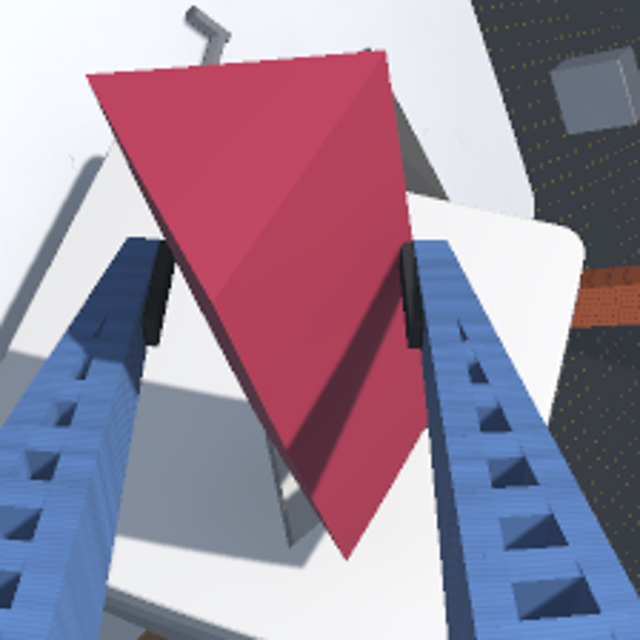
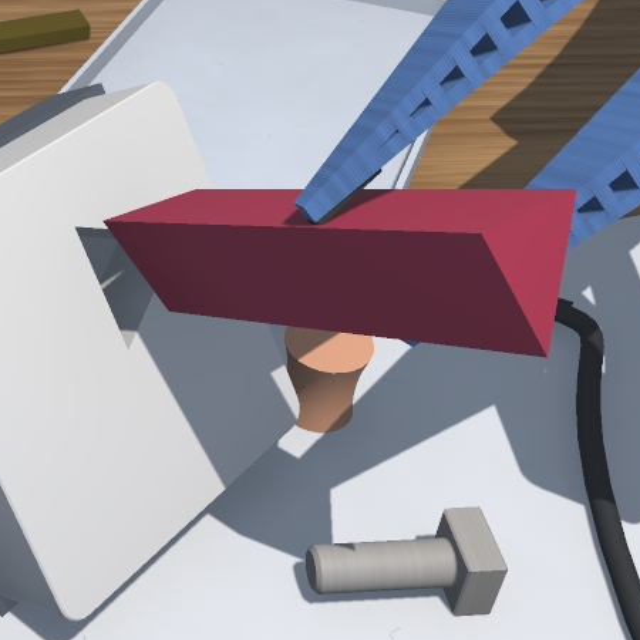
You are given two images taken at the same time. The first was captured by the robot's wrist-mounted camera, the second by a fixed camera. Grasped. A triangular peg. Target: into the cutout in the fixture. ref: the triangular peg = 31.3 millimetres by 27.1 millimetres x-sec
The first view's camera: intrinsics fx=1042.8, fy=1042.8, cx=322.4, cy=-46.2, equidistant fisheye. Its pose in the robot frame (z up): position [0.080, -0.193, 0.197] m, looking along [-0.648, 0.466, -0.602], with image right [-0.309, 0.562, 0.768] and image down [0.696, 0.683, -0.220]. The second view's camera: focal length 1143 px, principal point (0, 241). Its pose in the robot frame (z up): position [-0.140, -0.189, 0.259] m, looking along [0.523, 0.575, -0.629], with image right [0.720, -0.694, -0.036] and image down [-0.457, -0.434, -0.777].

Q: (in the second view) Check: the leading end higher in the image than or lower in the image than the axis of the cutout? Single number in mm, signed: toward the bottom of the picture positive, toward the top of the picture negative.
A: -7
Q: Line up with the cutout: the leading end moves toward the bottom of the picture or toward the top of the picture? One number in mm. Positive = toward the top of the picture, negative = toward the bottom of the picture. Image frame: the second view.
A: -7
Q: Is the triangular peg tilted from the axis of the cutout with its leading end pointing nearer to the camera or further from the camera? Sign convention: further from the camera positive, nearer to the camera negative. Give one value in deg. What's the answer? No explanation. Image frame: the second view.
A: -1
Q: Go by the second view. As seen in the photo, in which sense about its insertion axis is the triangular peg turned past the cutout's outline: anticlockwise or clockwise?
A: anticlockwise
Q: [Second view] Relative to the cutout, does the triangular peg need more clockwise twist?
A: Yes.
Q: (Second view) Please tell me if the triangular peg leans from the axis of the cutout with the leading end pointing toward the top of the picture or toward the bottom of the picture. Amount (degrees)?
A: 5° up
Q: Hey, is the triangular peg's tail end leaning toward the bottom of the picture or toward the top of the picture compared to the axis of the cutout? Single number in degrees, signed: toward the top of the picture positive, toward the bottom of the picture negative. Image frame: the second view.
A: -5
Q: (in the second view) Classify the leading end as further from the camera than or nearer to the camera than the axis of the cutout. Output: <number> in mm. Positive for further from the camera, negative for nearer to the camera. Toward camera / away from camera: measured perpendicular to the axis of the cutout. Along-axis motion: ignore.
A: 1
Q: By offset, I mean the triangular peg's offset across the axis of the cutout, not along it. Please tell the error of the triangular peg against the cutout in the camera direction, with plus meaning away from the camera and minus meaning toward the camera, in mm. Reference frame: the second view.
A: +1 mm
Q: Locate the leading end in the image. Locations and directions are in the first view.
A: (346, 462)
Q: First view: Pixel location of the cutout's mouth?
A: (324, 449)
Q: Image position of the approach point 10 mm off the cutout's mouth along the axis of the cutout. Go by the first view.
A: (320, 432)
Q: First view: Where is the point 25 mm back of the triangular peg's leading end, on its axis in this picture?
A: (326, 410)
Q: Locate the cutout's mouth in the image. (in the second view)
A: (128, 270)
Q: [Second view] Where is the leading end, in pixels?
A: (156, 240)
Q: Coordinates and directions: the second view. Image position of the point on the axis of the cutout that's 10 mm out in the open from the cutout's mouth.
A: (155, 269)
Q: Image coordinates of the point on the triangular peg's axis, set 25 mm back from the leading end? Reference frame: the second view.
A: (233, 244)
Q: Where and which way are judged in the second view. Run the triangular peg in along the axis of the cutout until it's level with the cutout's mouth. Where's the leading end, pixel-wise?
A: (130, 242)
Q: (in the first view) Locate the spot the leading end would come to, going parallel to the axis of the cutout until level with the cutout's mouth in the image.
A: (348, 476)
